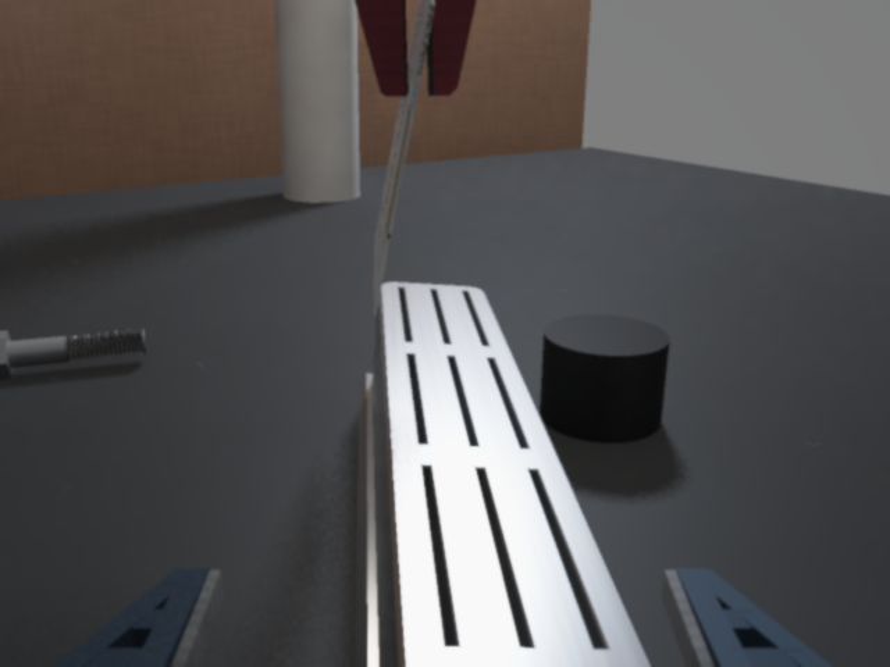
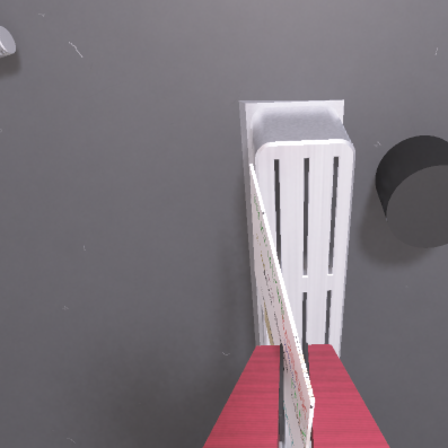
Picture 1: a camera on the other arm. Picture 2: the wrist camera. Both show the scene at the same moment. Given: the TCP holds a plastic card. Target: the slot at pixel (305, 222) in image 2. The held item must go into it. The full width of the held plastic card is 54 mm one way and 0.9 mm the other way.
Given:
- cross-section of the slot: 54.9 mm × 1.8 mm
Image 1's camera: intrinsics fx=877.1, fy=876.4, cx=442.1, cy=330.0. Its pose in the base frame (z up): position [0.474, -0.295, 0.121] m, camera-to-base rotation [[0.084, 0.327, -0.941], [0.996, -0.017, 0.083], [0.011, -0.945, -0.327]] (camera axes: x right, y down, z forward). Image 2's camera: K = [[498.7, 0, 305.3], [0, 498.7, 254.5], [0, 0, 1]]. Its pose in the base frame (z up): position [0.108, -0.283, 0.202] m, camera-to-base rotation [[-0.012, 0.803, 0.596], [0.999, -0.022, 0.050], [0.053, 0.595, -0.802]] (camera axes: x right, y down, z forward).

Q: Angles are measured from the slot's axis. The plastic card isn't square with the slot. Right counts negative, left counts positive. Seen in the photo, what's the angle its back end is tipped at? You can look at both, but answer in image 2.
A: -5°
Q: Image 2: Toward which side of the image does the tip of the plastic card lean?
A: Left
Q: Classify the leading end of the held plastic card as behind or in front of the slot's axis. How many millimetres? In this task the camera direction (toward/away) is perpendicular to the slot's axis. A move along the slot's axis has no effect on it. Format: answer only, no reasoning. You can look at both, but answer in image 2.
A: In front, 9.3 mm
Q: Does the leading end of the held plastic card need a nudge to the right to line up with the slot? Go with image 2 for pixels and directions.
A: Yes
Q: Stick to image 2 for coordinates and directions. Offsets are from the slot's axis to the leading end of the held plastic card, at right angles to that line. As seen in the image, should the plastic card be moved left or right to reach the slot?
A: Right
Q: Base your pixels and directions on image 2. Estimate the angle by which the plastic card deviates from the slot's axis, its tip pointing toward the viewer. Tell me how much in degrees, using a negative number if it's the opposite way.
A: 11
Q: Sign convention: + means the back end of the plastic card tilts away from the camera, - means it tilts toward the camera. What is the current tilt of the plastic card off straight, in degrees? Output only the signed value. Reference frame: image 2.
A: +11
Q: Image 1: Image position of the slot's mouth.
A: (439, 313)
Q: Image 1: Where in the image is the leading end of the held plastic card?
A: (375, 274)
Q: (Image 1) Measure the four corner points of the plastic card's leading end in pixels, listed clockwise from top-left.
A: (374, 241), (377, 242), (375, 312), (372, 312)
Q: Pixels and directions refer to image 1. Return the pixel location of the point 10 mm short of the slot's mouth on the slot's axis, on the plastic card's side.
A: (442, 283)
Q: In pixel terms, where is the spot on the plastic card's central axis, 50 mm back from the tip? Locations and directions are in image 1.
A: (404, 118)
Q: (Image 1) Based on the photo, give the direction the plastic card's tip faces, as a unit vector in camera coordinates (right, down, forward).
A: [-0.20, 0.86, 0.47]
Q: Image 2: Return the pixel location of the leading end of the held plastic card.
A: (253, 224)
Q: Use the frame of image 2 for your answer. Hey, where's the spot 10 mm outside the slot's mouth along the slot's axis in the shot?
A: (309, 236)
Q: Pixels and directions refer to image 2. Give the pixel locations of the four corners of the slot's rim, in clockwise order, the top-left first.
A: (304, 160), (309, 160), (307, 275), (303, 275)
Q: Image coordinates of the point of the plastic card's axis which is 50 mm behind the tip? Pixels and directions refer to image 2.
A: (279, 335)
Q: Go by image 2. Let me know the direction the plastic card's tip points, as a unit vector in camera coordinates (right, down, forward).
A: [-0.23, -0.71, 0.66]
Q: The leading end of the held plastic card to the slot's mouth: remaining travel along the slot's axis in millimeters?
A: 9.5 mm
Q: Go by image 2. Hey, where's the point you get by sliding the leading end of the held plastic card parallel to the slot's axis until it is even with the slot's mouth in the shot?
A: (252, 210)
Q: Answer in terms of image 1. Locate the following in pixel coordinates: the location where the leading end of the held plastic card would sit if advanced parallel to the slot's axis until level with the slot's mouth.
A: (373, 303)
